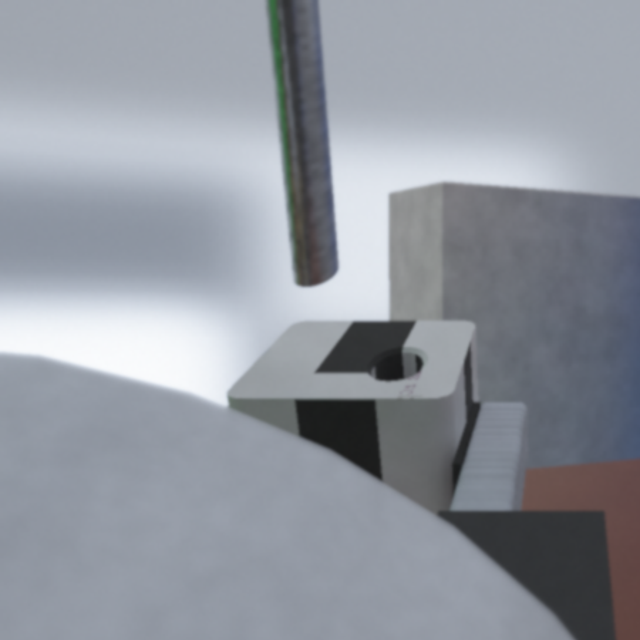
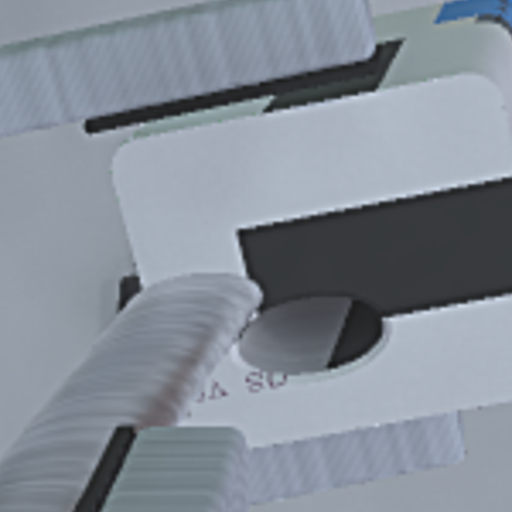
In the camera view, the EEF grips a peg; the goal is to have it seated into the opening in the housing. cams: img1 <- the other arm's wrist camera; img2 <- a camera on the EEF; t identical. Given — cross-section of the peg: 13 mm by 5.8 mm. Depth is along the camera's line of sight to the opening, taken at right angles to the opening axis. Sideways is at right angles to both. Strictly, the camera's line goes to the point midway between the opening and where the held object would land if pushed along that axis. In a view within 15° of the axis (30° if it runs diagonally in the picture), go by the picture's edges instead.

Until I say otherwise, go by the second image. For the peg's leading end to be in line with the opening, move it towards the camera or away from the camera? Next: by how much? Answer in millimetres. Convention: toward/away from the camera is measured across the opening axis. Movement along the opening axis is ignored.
away, 2.6 mm

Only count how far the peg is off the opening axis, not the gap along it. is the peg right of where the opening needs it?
no

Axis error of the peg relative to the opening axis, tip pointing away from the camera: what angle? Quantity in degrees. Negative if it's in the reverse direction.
-5

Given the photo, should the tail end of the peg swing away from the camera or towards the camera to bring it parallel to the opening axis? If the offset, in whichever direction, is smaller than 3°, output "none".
towards

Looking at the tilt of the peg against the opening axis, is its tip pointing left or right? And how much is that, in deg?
right, 2°

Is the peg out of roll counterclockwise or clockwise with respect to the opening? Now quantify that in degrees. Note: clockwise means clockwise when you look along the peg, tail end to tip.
counterclockwise, 1°
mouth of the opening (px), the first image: [397, 363]
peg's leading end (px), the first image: [316, 271]
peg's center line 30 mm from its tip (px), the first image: [296, 42]
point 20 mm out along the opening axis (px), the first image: [387, 233]
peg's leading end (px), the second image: [193, 305]
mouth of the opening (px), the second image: [309, 338]
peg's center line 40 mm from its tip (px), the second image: [60, 482]
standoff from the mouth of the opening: 15.9 mm
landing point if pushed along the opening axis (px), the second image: [221, 261]
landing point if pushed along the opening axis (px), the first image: [328, 377]
